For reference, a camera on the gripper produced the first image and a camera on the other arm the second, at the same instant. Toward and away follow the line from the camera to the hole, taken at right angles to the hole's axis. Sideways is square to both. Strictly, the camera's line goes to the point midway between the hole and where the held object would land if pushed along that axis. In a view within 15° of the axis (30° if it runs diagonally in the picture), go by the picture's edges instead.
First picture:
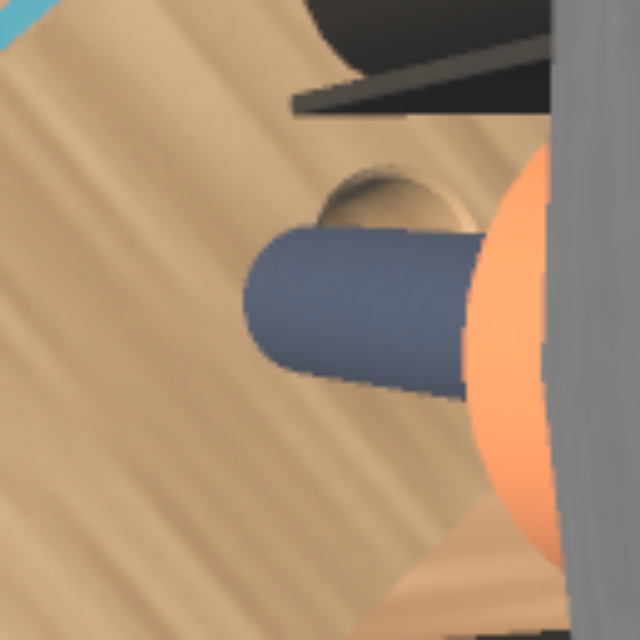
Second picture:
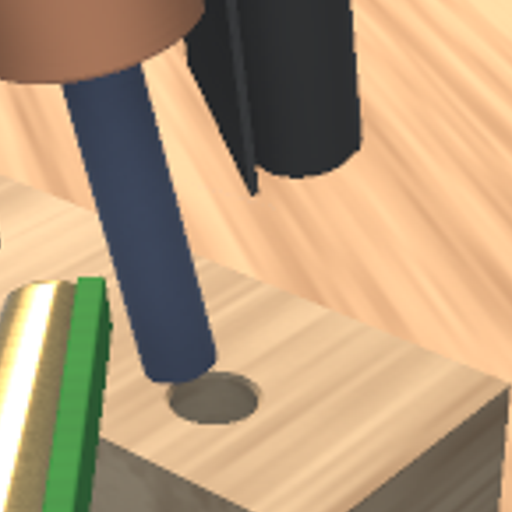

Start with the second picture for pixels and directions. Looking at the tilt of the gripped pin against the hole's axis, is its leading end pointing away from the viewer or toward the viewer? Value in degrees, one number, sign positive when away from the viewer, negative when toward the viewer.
2.3

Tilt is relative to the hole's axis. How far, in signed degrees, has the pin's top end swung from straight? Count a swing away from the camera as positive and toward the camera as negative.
-2.3°

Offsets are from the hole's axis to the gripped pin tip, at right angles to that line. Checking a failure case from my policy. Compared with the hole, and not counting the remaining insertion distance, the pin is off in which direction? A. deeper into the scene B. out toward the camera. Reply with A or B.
A

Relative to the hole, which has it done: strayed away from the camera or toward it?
away

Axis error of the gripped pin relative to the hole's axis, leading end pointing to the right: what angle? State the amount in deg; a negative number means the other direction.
12.3
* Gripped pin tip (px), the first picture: x=312, y=299
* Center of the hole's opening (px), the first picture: x=398, y=256
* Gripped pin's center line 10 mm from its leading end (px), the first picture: x=424, y=312
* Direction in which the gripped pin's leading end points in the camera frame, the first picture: [-0.32, -0.08, 0.95]
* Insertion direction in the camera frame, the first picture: [-0.31, 0.13, 0.94]
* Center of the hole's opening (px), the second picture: x=214, y=397
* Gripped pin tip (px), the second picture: x=180, y=361
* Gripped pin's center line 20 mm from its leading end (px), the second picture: x=120, y=144
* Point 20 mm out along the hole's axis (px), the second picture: x=214, y=167
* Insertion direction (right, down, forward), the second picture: [-0.03, 0.88, 0.48]
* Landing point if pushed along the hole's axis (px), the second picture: x=180, y=370
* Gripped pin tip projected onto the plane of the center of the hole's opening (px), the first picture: x=304, y=303
